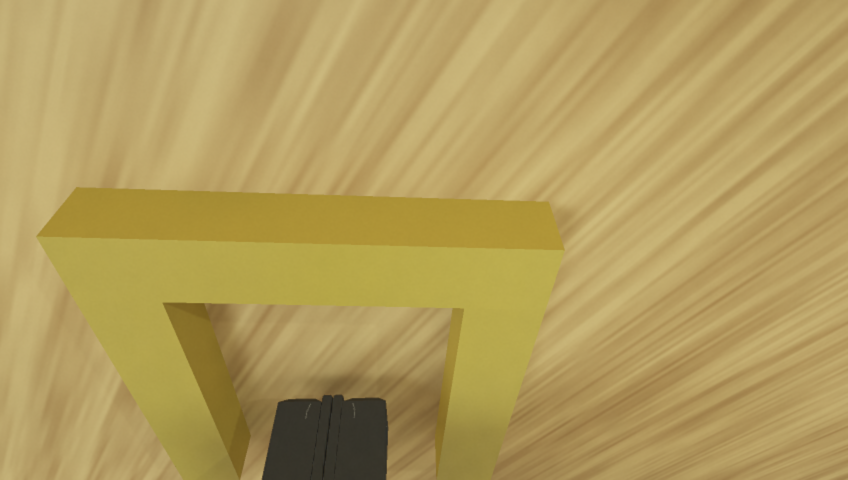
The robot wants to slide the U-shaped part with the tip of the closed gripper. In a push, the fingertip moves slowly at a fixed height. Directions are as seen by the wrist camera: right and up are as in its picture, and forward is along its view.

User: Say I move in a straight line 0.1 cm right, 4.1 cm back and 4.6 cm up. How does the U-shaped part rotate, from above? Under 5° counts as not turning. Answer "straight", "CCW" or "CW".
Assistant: straight
